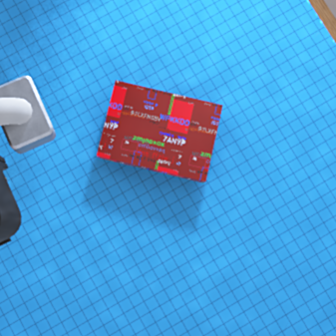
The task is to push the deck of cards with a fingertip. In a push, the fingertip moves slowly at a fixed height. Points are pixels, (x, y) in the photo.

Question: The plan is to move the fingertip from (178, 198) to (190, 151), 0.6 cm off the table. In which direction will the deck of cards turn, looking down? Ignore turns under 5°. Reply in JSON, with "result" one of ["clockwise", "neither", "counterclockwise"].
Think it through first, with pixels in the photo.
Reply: In the photo, it goes mostly up.
The center of mass is at (159, 131).
The push's line passes right of the center of mass.
Pushing up, right of the center of mass, turns it counterclockwise.
Answer: {"result": "counterclockwise"}
